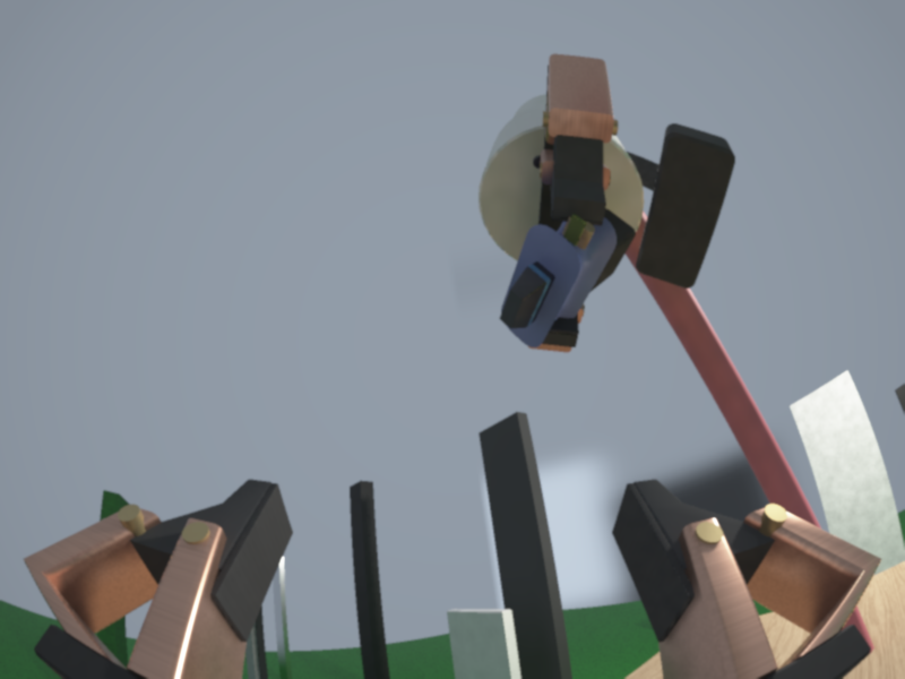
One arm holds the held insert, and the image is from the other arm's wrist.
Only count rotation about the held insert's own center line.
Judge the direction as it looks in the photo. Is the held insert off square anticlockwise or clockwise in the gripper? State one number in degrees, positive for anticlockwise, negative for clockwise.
-14.4
